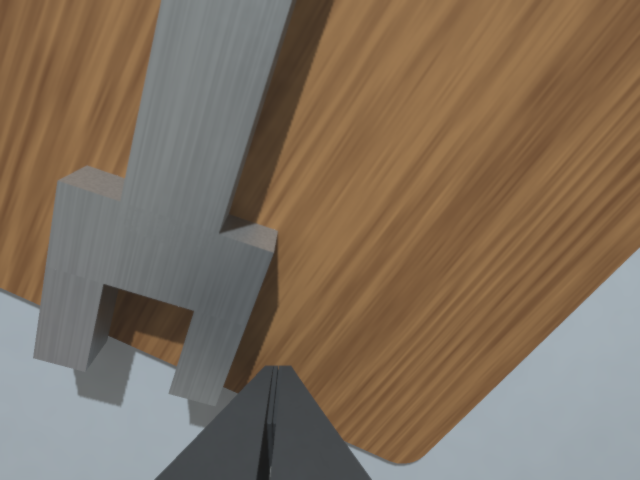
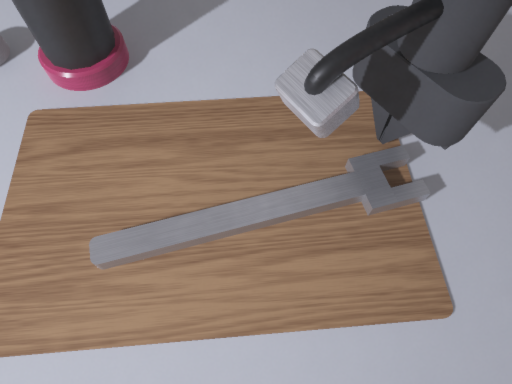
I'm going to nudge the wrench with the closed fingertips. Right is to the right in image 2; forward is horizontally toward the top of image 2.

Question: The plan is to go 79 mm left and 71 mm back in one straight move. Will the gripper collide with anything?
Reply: Yes
